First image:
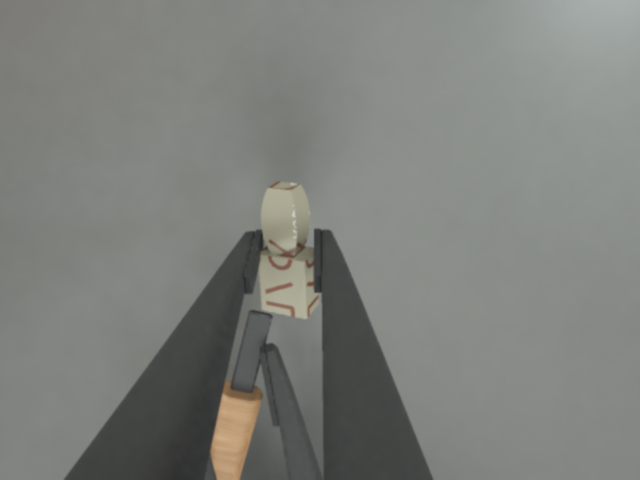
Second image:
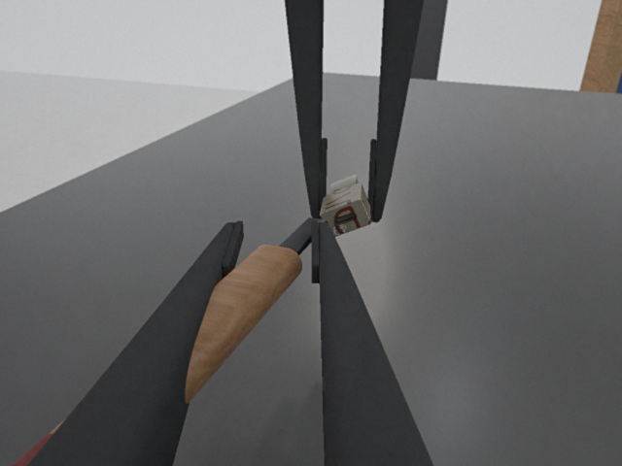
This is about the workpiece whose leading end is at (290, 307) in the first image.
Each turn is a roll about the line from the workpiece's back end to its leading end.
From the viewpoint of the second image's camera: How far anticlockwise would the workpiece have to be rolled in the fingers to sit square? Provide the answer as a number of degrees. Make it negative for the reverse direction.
-23
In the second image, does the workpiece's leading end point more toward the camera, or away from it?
toward
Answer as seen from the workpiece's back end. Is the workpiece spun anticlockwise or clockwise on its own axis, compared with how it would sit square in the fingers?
clockwise
